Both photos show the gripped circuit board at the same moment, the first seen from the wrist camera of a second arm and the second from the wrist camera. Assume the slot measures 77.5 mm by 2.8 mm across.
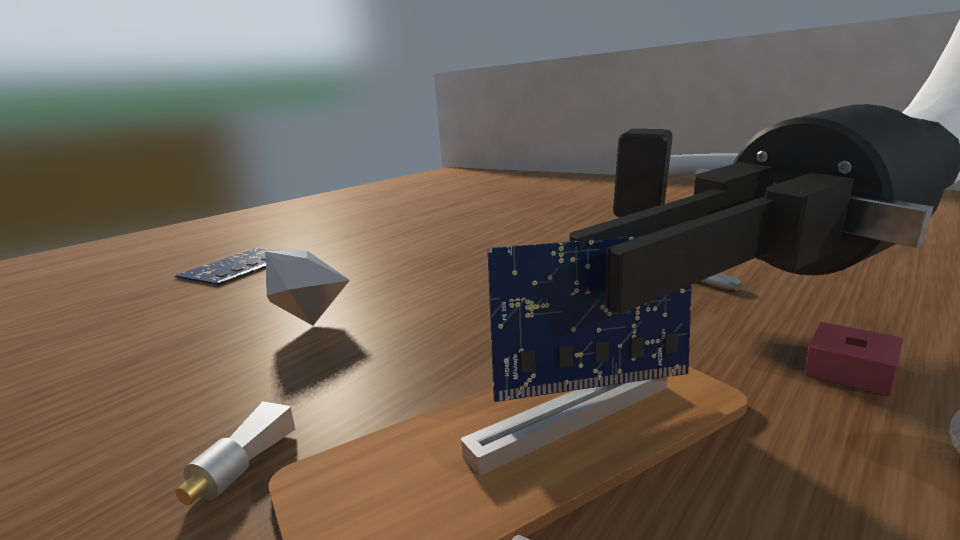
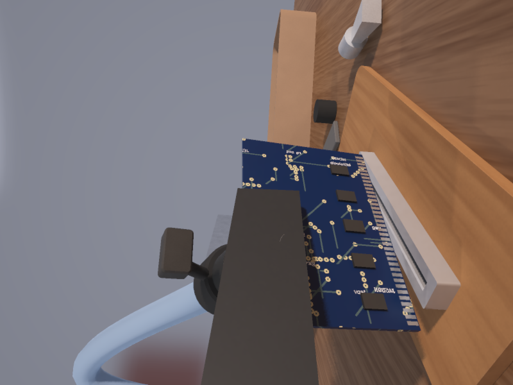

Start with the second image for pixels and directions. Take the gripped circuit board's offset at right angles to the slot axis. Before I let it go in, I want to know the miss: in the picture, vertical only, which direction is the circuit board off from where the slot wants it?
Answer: Down
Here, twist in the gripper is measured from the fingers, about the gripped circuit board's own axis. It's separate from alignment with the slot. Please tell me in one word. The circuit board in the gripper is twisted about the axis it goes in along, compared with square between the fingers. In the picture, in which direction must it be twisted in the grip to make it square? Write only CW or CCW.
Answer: CCW
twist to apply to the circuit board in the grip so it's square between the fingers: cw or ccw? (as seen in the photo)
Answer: ccw
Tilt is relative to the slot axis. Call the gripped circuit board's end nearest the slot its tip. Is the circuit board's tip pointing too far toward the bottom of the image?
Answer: Yes
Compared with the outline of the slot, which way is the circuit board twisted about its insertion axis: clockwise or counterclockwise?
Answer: It's twisted clockwise.
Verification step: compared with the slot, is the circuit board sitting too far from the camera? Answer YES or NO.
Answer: NO
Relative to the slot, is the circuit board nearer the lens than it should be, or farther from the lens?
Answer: Nearer
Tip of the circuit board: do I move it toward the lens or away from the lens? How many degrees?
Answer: Toward the lens, 8°
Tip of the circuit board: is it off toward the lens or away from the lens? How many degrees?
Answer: Away from the lens, 8°
